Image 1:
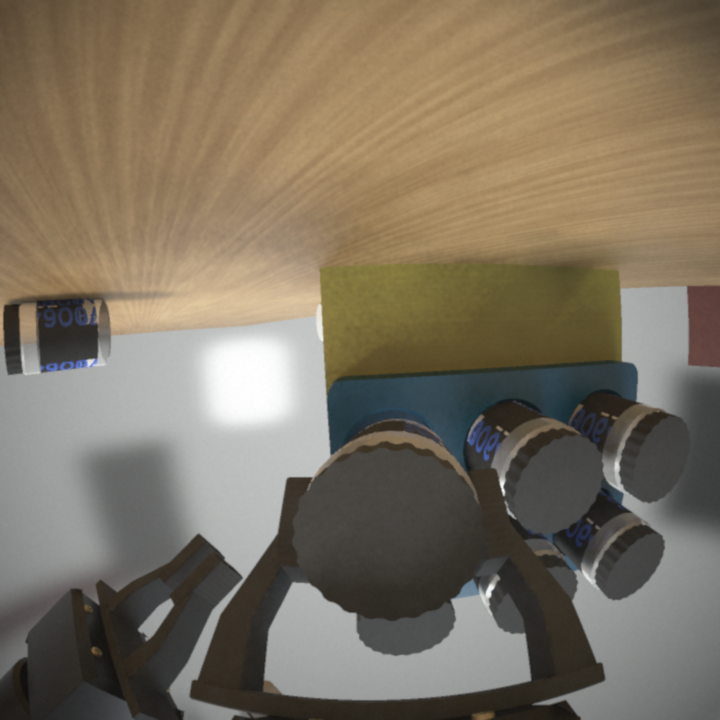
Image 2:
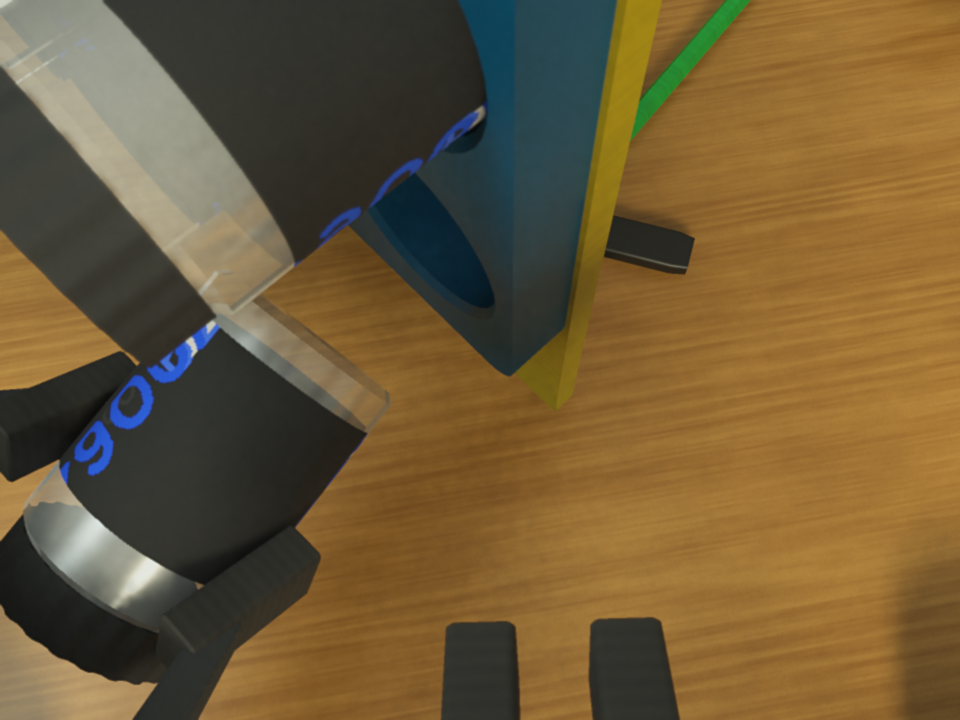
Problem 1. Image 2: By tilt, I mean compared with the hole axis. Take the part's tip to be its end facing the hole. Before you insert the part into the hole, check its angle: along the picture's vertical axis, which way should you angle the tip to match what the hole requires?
Down
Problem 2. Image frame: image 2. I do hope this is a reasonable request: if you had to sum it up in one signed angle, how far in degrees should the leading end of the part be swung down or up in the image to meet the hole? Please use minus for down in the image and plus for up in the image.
-11.8°
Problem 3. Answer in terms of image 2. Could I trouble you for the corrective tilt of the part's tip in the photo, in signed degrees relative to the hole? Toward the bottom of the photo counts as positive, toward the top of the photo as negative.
+11.8°
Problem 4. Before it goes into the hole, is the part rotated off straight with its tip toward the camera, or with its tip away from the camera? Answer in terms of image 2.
It's rotated with its tip toward the camera.
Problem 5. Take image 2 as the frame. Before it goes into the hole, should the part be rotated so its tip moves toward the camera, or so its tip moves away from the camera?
It should be rotated so its tip moves away from the camera.
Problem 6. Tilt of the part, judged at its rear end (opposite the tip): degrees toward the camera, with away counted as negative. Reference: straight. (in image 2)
-6.0°
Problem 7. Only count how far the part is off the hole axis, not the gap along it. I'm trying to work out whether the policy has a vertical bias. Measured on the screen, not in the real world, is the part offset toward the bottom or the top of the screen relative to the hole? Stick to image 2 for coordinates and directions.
Bottom
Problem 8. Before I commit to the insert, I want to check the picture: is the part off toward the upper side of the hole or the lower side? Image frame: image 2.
It's off toward the lower side in the picture.
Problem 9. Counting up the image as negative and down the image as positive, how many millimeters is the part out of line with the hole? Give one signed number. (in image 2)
+3.6 mm
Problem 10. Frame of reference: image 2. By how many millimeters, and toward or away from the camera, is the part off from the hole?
3.6 mm away from the camera.
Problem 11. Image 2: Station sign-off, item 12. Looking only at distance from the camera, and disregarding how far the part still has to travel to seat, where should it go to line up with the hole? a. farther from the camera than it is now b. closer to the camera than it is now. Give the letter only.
b
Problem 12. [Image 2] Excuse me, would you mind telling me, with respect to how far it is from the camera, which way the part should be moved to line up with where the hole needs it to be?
Nearer the camera
